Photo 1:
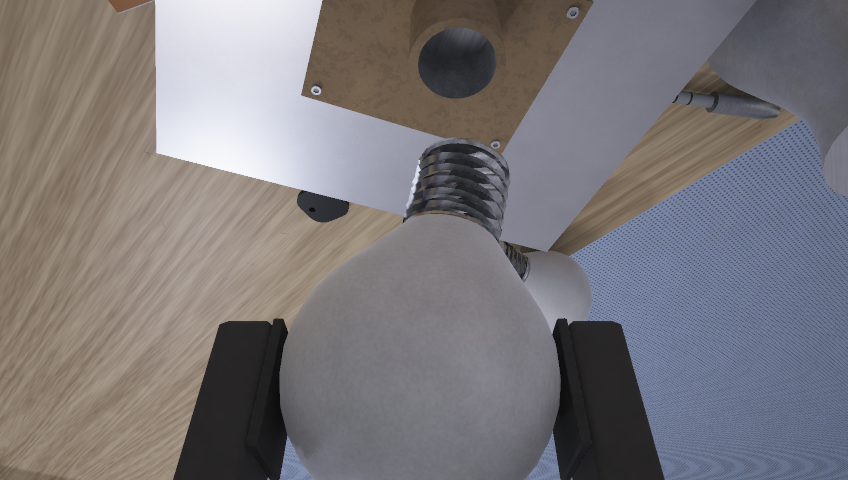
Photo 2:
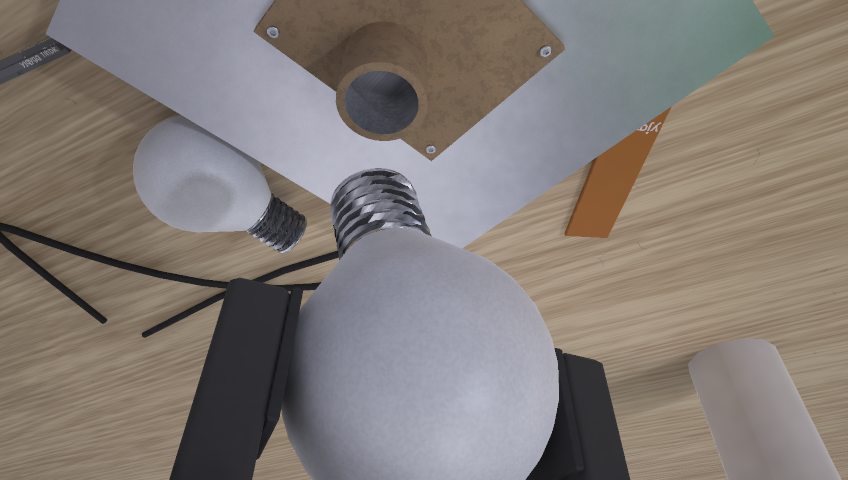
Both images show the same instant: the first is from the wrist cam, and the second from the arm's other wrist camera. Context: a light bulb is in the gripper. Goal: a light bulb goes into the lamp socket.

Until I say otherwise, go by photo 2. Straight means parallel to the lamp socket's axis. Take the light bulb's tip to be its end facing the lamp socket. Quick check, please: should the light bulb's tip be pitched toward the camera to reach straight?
Yes
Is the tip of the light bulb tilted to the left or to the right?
The tip is tilted to the left.
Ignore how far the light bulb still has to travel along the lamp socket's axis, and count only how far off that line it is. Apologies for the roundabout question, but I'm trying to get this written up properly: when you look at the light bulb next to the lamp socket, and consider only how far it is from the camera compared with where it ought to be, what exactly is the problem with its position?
It's too close to the camera
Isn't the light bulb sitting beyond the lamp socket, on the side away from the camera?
No
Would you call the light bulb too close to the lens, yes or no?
Yes
